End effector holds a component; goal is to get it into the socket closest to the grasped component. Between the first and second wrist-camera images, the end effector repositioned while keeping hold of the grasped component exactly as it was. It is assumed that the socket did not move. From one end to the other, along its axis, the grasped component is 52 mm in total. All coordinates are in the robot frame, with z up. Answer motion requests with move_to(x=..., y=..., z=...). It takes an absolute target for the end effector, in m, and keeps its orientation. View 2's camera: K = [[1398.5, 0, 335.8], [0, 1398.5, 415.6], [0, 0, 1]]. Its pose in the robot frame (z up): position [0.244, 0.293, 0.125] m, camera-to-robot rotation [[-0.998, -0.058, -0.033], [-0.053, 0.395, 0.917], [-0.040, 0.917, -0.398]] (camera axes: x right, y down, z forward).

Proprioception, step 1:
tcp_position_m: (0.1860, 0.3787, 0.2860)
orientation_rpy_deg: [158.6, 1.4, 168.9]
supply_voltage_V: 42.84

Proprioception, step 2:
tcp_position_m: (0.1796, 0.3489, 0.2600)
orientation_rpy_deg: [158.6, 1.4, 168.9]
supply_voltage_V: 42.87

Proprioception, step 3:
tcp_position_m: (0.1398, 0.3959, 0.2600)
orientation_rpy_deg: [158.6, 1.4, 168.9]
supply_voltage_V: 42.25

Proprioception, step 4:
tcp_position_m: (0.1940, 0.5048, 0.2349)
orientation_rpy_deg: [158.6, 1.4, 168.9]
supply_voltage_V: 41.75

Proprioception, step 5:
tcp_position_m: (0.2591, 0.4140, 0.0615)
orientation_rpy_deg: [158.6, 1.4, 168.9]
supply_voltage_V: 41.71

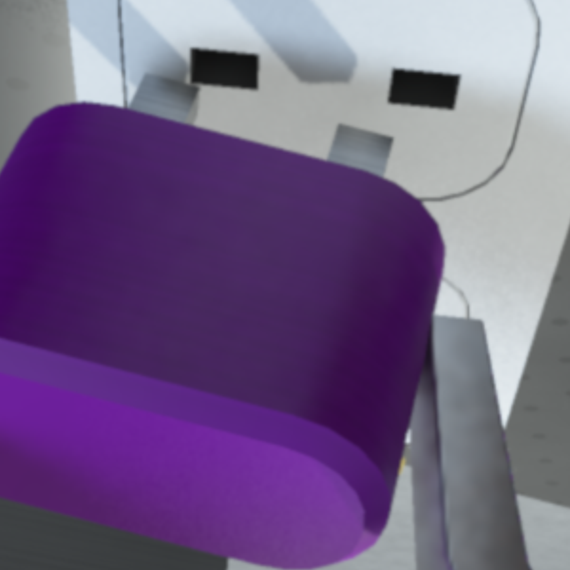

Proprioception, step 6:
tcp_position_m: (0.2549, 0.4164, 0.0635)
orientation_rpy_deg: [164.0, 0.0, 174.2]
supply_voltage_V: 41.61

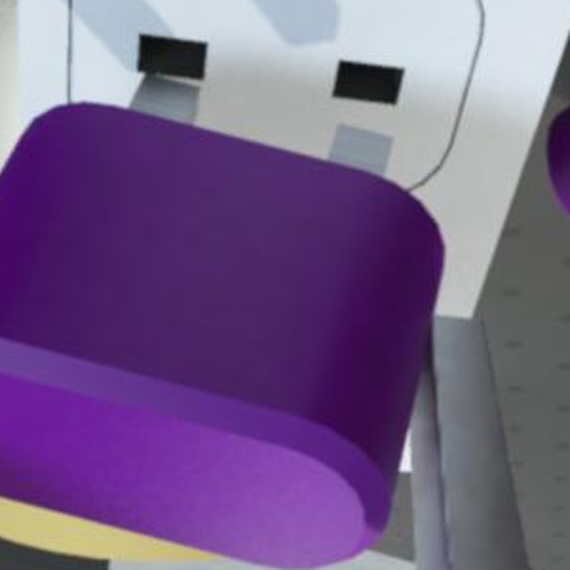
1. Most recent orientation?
[164.0, 0.0, 174.2]
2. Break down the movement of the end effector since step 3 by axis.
(0.1151, 0.0205, -0.1965)
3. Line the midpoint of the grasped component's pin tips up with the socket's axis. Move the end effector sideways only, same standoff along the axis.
move_to(x=0.2548, y=0.4134, z=0.0626)
